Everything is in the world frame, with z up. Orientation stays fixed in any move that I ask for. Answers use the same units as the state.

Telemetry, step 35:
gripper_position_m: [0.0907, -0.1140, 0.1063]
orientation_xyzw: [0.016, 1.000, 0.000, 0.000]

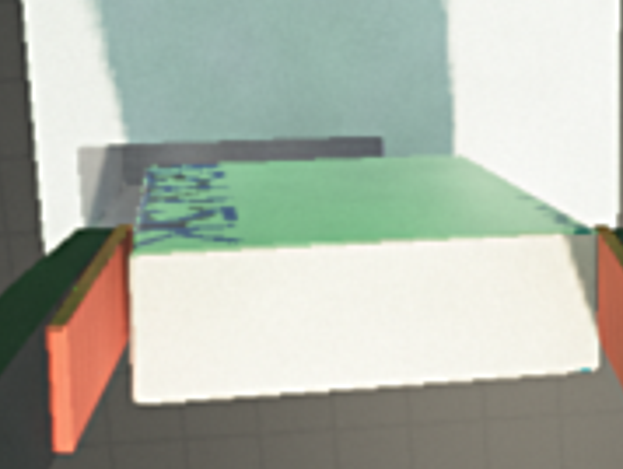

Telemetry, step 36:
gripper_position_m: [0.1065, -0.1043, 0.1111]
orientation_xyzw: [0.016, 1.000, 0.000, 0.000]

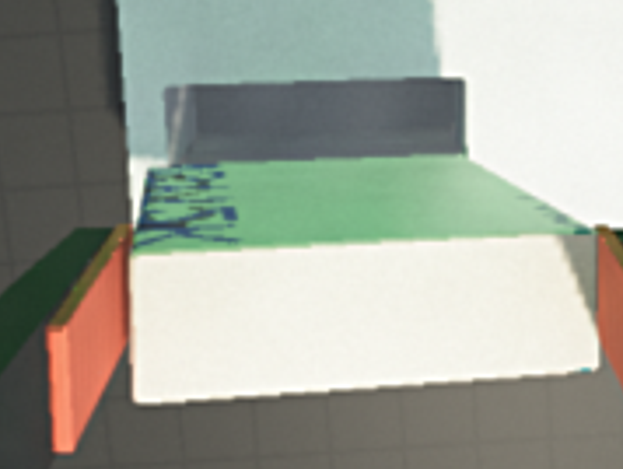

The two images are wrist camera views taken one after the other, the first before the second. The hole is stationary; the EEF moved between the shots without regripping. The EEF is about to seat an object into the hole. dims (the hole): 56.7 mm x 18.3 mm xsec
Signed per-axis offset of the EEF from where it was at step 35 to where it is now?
[0.0158, 0.0097, 0.0048]

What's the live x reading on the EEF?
0.1065 m

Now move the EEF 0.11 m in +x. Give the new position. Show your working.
Now at [0.1065, -0.1043, 0.1111]
Move by [0.1100, 0.0000, 0.0000]
x: 0.1065 + 0.1100 = 0.2165
y: -0.1043 + 0.0000 = -0.1043
z: 0.1111 + 0.0000 = 0.1111
=> [0.2165, -0.1043, 0.1111]

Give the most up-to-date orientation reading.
[0.016, 1.000, 0.000, 0.000]
